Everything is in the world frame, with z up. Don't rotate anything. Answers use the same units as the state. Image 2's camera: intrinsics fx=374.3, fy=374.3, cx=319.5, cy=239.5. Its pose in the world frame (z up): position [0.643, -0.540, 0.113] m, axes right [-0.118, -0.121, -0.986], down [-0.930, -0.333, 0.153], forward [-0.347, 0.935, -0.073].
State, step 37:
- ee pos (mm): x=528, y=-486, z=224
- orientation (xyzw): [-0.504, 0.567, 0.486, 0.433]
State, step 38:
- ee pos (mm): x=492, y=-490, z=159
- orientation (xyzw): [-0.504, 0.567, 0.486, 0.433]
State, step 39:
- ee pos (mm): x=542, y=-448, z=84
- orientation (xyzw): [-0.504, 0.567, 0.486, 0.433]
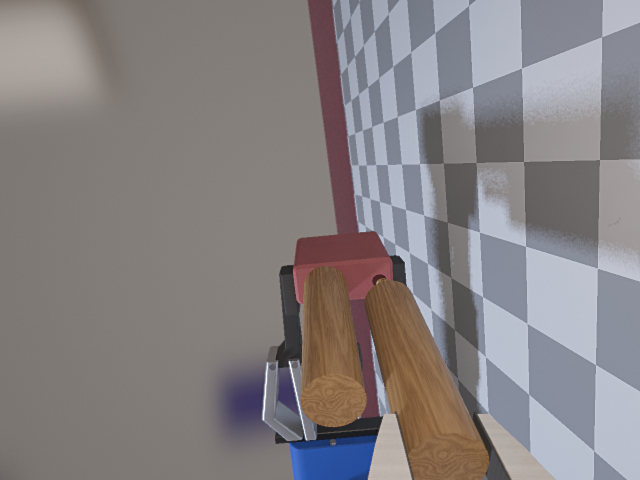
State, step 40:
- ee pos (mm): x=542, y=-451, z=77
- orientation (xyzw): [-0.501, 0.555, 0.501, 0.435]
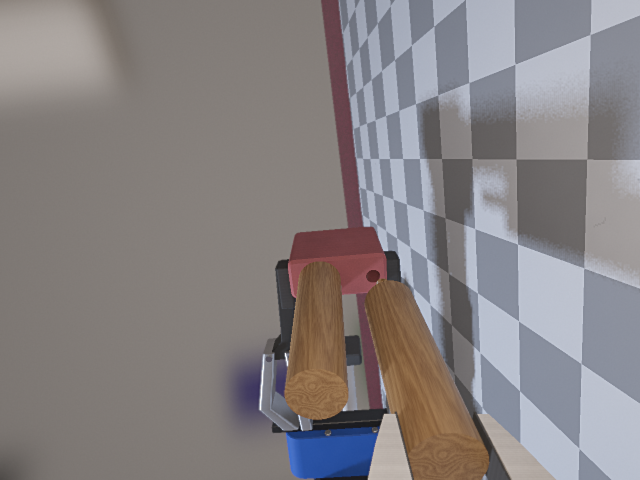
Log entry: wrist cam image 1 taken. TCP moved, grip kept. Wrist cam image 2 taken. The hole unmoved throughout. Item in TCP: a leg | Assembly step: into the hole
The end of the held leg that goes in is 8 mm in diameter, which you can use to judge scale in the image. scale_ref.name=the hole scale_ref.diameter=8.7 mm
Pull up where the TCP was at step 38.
x=492, y=-490, z=159

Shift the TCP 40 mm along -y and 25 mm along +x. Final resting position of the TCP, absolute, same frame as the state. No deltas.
x=567, y=-491, z=77
